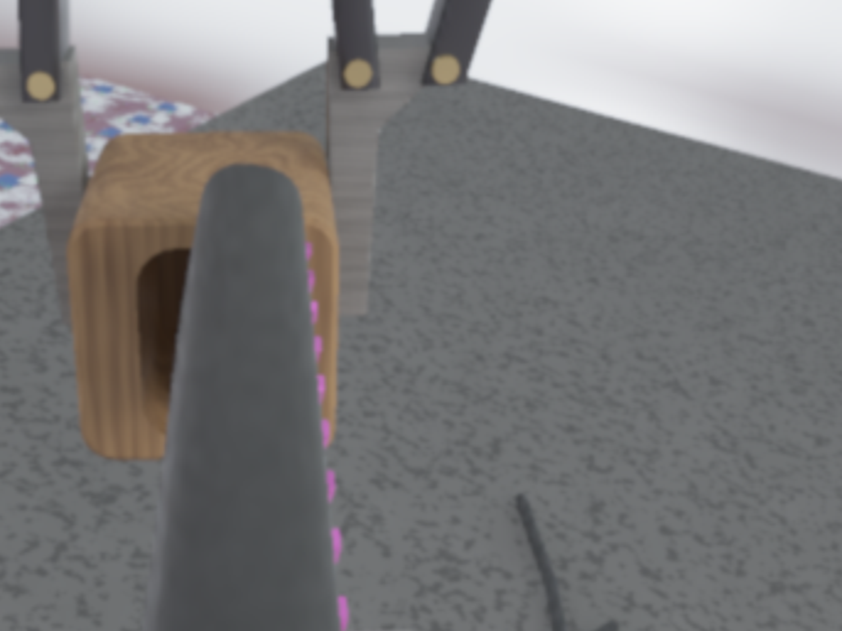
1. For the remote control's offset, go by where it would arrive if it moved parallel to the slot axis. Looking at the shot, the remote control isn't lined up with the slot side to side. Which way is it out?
Right
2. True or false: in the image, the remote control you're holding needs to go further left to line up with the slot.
True
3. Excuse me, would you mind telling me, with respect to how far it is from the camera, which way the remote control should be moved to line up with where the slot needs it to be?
Farther from the camera
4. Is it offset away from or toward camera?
Toward
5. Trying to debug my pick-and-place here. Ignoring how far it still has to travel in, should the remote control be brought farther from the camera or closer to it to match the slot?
Farther
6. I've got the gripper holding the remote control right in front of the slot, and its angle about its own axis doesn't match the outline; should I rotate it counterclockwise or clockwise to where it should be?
Rotate it 11° counterclockwise.
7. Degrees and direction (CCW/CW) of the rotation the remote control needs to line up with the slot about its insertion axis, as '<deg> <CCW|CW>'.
11 CCW
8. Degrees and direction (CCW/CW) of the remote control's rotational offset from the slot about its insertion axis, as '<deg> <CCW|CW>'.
11 CW
